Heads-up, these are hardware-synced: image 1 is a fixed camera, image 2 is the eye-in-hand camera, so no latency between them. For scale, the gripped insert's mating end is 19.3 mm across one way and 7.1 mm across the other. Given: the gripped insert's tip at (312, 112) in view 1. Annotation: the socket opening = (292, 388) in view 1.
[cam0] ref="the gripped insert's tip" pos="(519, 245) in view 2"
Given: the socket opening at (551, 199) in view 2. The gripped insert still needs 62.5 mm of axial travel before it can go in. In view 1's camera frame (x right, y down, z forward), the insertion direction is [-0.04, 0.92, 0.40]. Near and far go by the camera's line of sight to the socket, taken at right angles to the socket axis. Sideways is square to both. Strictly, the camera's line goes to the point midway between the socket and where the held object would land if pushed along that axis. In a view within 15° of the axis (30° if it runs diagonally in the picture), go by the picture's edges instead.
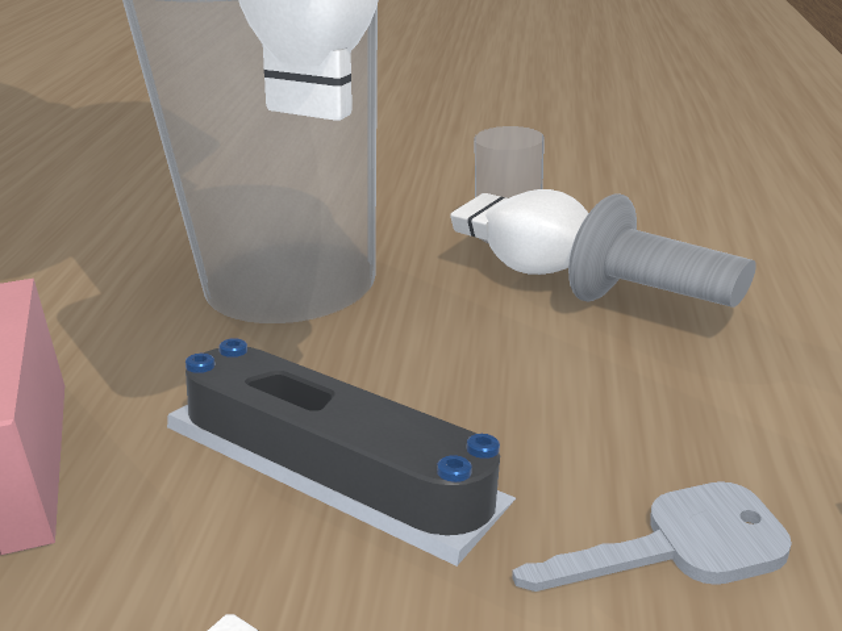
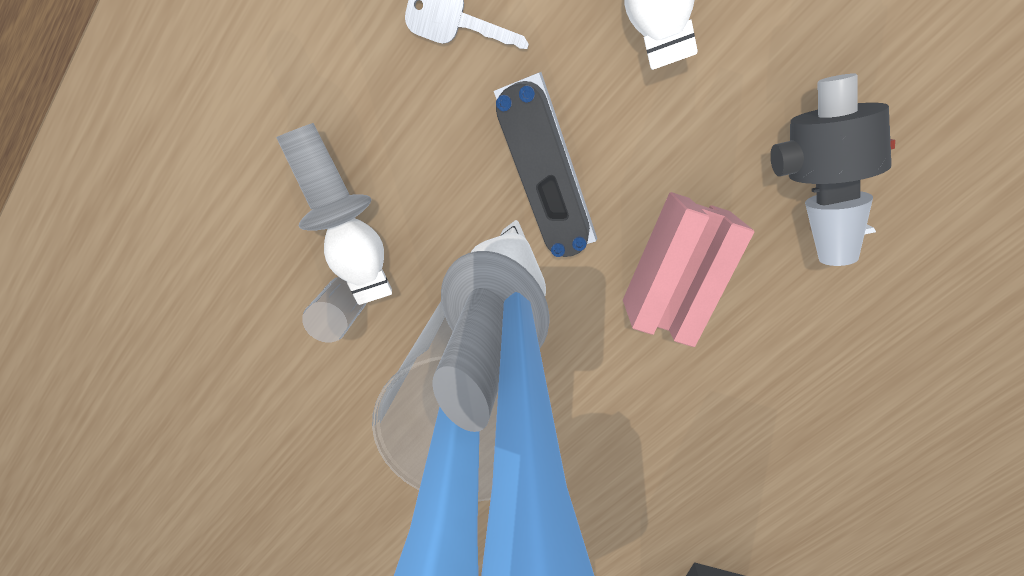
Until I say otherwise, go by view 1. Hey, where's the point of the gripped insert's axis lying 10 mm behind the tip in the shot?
(310, 61)
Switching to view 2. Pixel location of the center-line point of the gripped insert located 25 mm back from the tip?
(507, 276)
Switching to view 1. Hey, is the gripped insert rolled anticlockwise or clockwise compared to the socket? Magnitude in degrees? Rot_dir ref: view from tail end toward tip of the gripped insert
1° anticlockwise
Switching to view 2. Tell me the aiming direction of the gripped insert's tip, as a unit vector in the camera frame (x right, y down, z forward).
[0.16, -0.46, 0.87]
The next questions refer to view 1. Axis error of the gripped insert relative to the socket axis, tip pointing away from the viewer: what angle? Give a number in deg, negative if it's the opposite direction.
-1
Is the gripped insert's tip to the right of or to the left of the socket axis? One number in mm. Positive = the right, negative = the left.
4.8
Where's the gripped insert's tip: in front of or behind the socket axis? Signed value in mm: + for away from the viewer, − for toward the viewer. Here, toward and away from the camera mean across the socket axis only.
0.7
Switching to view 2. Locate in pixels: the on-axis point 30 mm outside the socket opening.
(543, 221)
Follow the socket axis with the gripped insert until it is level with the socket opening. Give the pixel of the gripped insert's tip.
(541, 196)
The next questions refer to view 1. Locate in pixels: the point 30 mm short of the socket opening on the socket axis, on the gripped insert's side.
(290, 264)
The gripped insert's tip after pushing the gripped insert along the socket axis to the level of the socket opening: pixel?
(313, 386)
